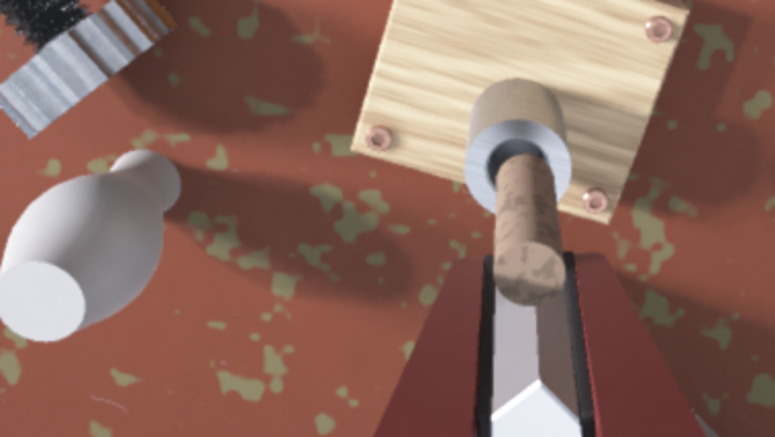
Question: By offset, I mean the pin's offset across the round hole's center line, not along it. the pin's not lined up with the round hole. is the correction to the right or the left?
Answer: to the left
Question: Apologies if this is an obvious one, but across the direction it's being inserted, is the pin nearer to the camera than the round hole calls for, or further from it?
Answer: nearer
